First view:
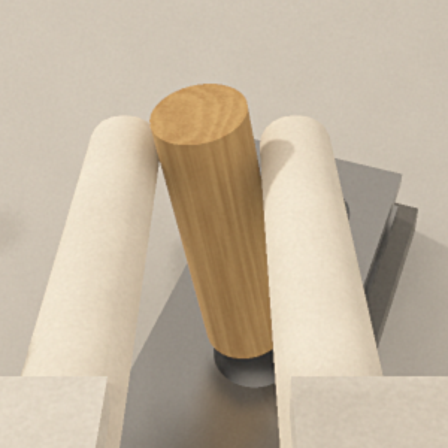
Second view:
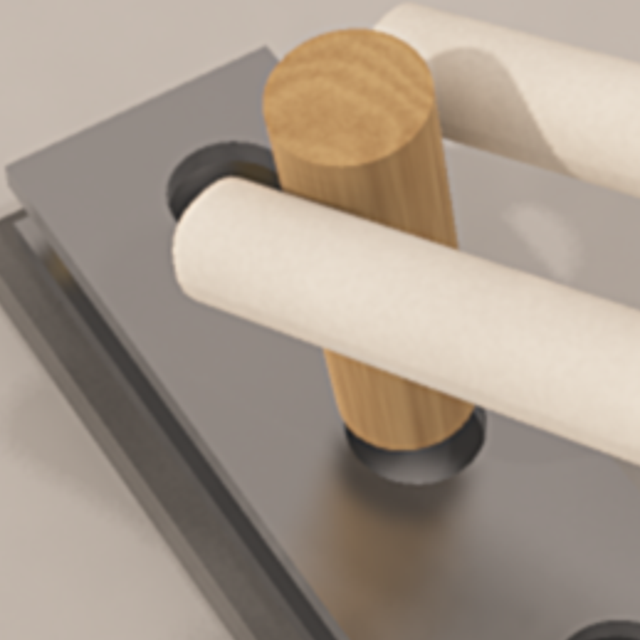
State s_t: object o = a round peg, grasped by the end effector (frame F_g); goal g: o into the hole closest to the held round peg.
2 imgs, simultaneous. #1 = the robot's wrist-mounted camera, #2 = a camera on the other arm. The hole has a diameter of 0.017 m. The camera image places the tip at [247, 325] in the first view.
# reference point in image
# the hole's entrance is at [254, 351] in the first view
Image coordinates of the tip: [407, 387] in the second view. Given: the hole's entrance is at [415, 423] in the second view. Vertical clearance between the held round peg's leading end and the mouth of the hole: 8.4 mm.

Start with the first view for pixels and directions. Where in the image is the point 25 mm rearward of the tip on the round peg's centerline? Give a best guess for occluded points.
[227, 237]
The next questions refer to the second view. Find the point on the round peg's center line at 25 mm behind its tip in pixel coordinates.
[382, 266]
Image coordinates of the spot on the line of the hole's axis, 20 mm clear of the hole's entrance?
[422, 323]
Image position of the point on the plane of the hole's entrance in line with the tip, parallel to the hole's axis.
[404, 427]
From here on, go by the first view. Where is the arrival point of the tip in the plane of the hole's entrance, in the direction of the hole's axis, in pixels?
[247, 348]
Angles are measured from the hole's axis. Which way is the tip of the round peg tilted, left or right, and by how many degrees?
Right, 7.4 degrees
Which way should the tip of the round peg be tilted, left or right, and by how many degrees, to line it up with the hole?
Left, 7.4 degrees
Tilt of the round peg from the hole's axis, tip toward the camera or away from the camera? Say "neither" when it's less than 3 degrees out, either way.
Toward
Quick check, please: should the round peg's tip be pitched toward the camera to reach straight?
No
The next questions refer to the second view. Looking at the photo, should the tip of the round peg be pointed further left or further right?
It should be pointed further left.
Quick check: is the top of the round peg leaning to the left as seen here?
Yes.
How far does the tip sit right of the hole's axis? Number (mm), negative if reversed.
-1
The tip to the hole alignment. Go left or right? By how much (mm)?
Right, 1 mm
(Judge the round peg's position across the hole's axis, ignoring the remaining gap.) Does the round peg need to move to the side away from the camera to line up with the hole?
Yes
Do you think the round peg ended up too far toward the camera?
Yes
